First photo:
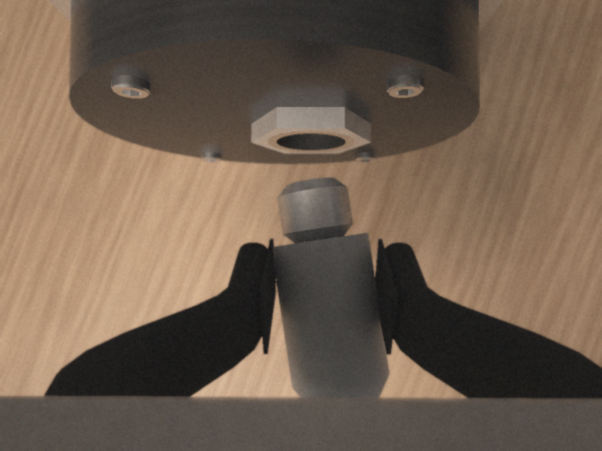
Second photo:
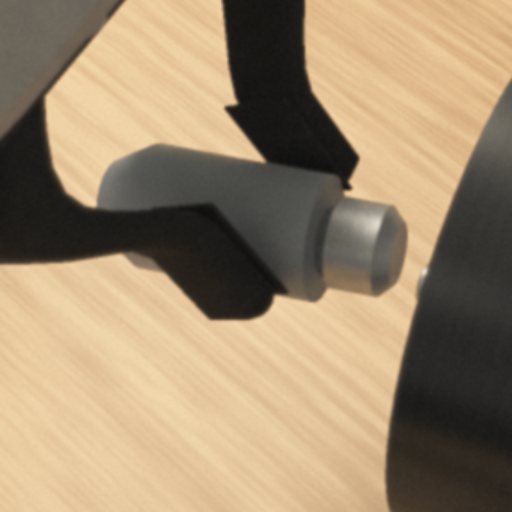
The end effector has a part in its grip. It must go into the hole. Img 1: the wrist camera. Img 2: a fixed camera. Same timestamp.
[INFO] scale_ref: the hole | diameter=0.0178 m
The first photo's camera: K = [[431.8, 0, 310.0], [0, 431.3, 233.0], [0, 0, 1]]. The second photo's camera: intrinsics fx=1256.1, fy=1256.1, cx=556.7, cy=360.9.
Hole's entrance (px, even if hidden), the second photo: (456, 293)
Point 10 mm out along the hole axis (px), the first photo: (311, 181)
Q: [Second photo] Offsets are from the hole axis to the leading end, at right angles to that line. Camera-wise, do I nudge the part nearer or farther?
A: farther
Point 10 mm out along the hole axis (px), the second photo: (407, 276)
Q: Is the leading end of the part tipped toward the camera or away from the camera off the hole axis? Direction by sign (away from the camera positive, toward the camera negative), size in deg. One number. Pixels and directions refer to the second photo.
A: +4
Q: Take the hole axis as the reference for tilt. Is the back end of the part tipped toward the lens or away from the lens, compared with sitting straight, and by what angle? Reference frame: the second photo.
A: Toward the lens, 4°
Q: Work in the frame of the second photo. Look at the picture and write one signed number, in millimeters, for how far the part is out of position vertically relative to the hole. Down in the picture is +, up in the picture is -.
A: -3.3 mm
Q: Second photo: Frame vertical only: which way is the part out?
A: Toward the top
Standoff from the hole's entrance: 11.3 mm
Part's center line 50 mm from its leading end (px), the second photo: (138, 203)
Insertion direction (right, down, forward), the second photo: [0.93, 0.33, -0.15]
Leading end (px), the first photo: (310, 182)
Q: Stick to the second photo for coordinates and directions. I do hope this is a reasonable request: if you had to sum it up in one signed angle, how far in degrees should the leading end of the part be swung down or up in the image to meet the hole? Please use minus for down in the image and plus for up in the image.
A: -8°
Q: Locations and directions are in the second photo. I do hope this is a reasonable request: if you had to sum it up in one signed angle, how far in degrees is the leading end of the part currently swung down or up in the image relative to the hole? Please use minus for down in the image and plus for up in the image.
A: +8°
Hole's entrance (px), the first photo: (311, 142)
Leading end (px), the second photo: (398, 254)
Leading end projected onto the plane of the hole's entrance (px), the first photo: (310, 136)
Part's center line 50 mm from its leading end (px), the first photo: (341, 387)
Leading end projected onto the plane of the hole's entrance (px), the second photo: (455, 273)
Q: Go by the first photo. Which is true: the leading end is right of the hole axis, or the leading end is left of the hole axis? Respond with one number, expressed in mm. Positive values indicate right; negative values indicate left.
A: 0.0
